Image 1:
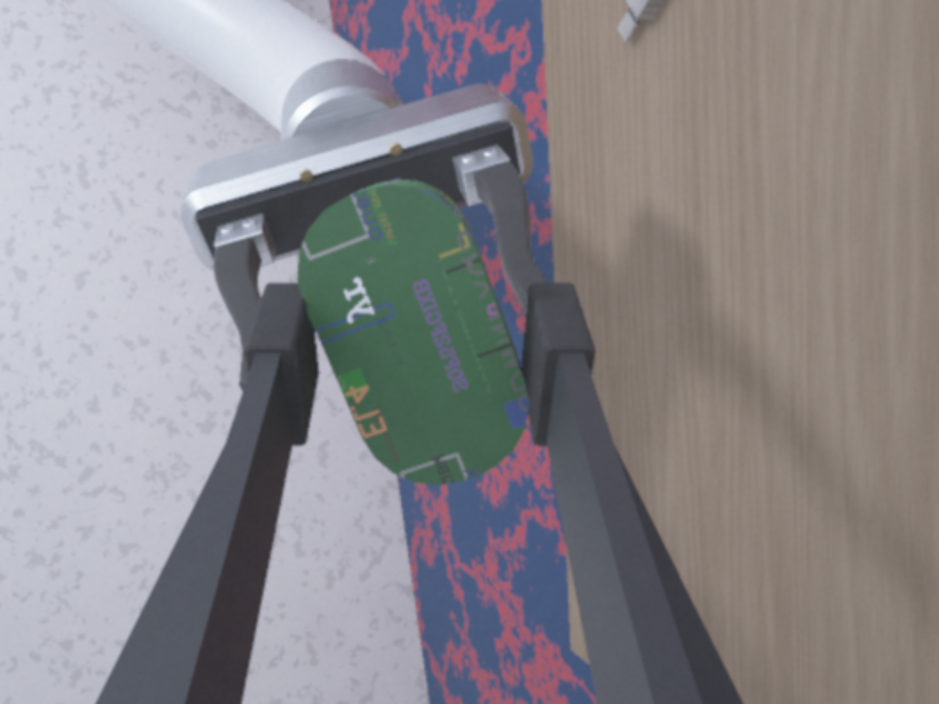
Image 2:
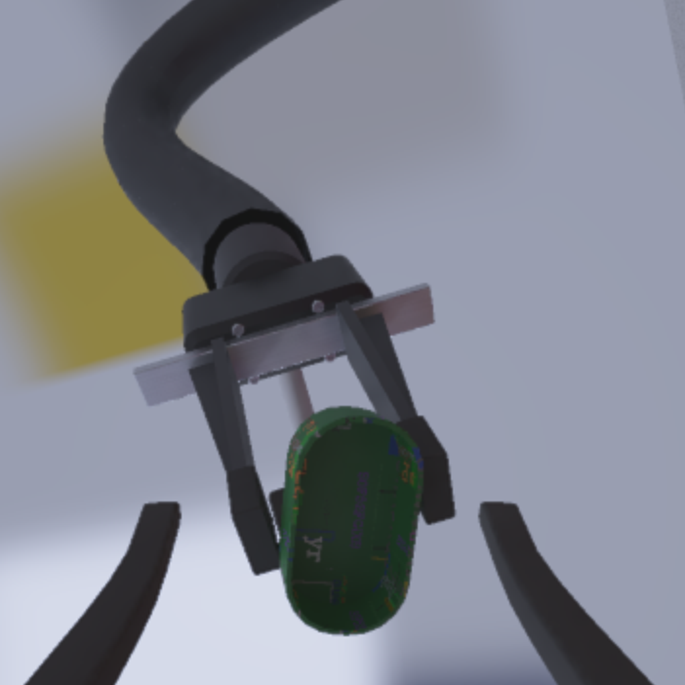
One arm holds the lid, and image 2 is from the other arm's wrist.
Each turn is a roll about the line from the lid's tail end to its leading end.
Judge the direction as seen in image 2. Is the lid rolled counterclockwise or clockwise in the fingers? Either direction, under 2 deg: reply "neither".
clockwise
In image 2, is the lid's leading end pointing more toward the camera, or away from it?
toward
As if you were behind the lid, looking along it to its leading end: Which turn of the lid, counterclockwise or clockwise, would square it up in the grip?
clockwise
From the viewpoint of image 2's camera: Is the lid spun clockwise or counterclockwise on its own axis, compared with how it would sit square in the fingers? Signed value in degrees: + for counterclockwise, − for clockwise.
-21
